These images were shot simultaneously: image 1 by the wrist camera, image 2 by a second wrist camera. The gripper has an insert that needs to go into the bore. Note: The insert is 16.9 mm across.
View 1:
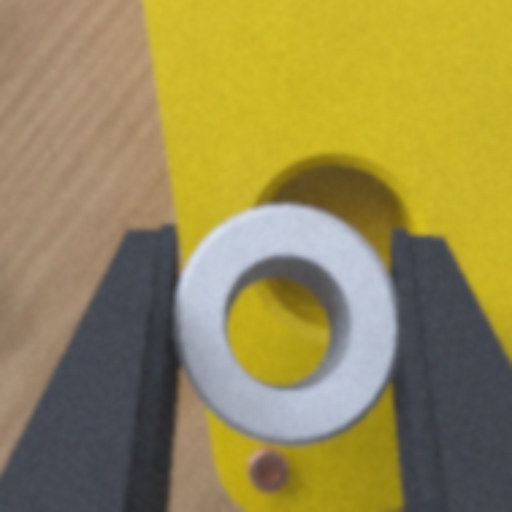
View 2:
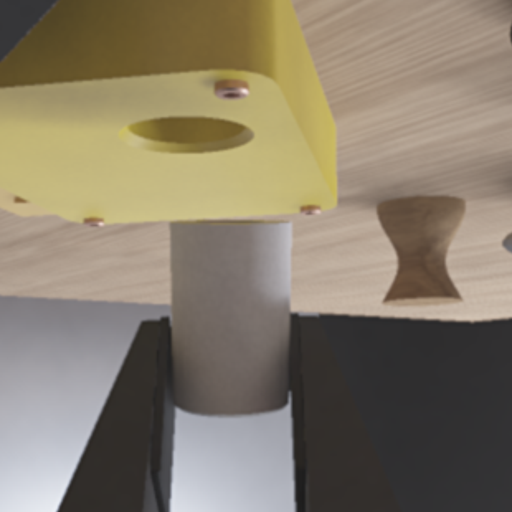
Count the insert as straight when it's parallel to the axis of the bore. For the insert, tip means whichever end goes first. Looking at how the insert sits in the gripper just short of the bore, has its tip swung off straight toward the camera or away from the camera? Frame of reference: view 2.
Its tip has swung 13° toward the camera.
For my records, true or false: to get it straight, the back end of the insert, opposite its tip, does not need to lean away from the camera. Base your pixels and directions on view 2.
True
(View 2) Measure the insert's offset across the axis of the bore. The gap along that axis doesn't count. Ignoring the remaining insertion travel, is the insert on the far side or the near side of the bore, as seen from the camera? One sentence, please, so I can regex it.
It is on the near side.
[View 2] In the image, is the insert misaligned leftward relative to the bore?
No
